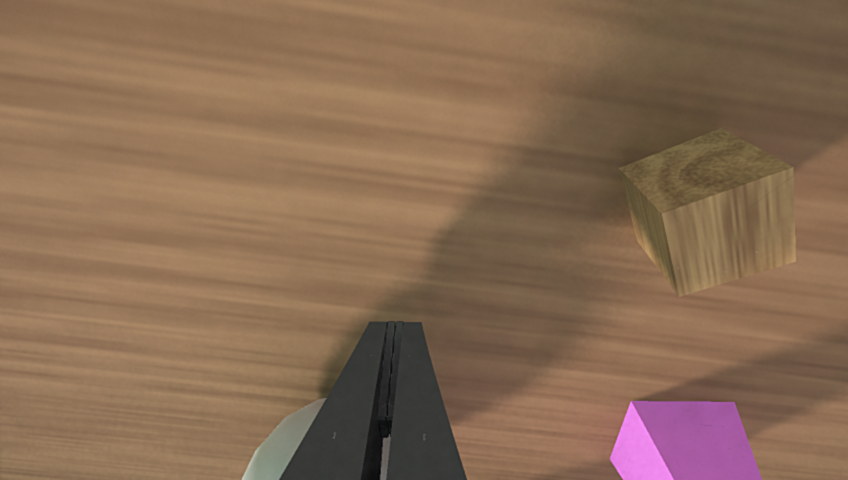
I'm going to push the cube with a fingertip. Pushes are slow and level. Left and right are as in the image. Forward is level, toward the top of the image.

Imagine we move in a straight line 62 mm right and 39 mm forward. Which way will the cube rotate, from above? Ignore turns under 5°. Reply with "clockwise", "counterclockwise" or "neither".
clockwise
